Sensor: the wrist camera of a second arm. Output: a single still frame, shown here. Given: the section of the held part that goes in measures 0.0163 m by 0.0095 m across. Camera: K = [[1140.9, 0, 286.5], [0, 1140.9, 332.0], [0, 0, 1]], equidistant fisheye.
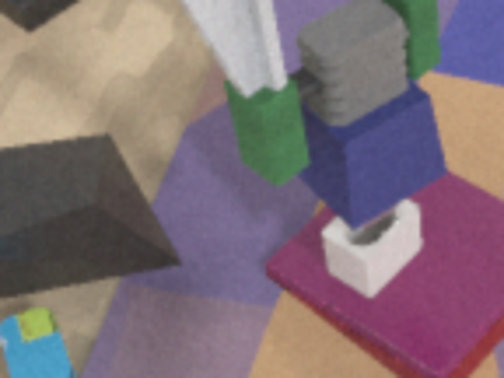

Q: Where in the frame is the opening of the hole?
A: [370, 220]

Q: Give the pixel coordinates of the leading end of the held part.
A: [371, 208]

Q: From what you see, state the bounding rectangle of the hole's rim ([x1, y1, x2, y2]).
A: [342, 197, 398, 243]

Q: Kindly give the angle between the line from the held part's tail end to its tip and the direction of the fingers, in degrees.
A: 0°

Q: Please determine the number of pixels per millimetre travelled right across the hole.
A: 3.9

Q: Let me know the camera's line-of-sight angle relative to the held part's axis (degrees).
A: 41°

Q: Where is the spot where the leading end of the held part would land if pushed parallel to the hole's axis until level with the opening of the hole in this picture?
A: [373, 229]

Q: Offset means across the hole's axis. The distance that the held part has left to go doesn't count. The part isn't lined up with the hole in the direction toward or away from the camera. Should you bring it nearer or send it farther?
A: Farther

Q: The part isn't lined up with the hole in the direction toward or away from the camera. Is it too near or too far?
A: Too near

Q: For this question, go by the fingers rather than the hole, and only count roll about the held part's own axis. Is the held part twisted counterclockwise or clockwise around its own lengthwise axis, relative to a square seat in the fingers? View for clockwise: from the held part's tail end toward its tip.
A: clockwise

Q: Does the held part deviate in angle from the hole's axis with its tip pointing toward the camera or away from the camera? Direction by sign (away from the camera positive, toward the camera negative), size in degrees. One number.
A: 0

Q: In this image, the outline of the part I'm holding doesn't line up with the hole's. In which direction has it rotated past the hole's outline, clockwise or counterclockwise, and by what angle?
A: Clockwise, 14°.
